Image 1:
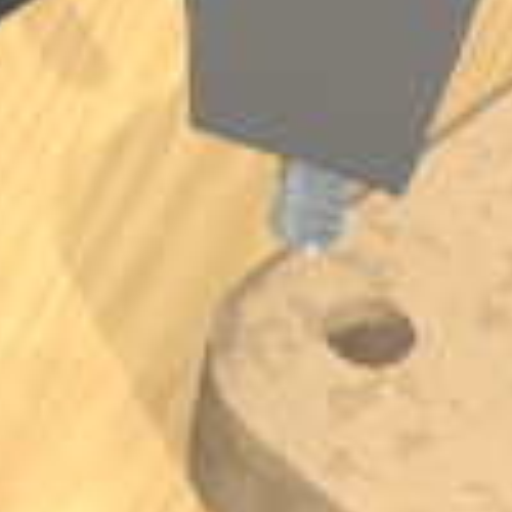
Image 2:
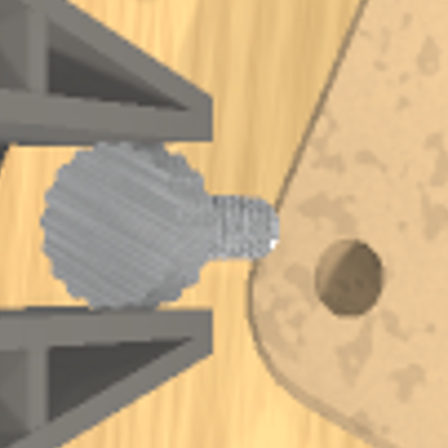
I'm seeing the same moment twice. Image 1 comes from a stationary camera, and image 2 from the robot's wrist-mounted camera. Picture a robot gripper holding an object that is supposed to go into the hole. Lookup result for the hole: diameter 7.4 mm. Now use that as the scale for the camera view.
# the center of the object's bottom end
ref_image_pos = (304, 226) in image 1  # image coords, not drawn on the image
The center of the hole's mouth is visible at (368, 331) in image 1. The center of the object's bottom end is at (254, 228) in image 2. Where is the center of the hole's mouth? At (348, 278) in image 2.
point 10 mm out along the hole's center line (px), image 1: (387, 255)
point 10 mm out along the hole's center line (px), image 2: (294, 277)
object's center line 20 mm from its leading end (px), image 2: (136, 226)
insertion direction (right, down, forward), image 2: [0.56, 0.02, 0.83]
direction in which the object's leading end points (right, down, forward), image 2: [0.54, 0.00, 0.84]
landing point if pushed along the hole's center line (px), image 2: (279, 229)
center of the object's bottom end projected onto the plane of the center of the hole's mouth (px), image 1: (296, 262)
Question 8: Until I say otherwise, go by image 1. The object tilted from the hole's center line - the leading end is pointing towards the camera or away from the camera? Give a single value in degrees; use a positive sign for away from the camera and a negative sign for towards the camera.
1
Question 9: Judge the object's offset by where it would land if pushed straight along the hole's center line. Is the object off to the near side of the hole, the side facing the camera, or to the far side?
far
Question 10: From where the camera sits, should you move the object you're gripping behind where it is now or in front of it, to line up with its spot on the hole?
In front
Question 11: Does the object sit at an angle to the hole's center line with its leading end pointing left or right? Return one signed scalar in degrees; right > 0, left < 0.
-1
